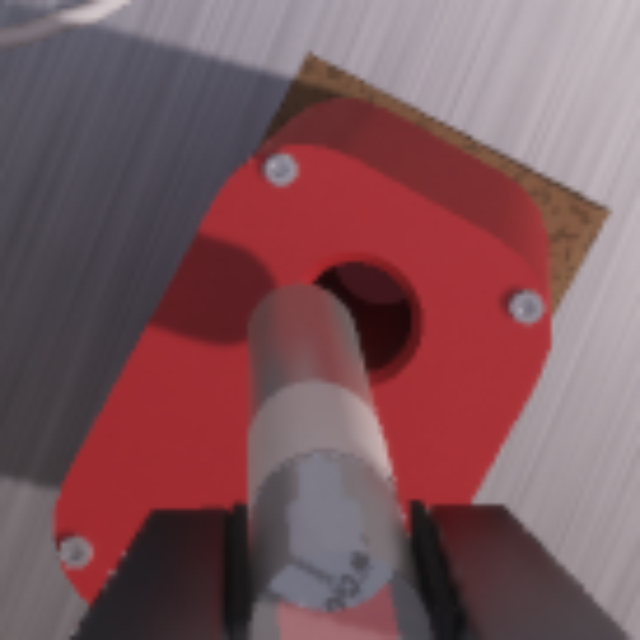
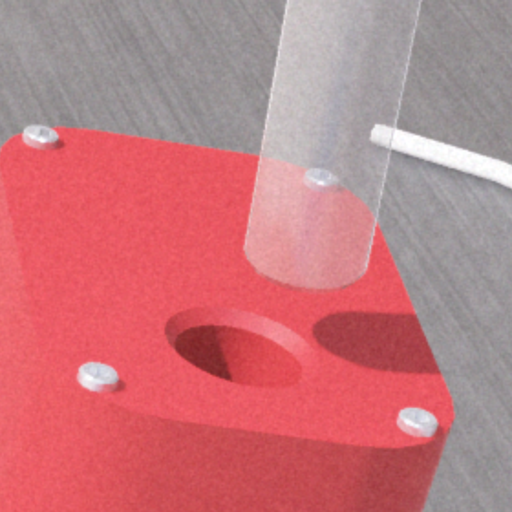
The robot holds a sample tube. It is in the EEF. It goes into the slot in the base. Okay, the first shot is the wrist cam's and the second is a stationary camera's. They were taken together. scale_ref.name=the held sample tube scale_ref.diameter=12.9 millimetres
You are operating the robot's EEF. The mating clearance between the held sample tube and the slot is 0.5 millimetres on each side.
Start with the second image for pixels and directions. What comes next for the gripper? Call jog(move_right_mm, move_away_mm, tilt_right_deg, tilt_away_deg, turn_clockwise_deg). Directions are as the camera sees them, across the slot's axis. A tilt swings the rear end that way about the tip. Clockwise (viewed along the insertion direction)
jog(-3.8, -4.3, 5, 5, 0)
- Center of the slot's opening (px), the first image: [354, 320]
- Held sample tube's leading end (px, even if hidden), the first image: [300, 336]
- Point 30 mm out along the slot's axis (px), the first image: [332, 373]
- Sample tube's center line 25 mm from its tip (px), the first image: [306, 383]
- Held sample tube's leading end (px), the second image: [304, 263]
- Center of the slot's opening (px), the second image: [241, 346]
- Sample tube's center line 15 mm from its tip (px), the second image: [328, 137]
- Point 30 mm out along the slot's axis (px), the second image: [318, 87]
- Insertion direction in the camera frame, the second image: [-0.20, 0.82, 0.53]
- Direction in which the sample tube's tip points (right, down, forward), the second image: [-0.09, 0.80, 0.60]
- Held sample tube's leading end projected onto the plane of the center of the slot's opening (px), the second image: [281, 339]
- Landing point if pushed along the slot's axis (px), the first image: [308, 321]
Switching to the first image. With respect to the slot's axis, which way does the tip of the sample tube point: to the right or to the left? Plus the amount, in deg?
8° left
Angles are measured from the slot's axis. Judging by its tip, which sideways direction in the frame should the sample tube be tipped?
Right
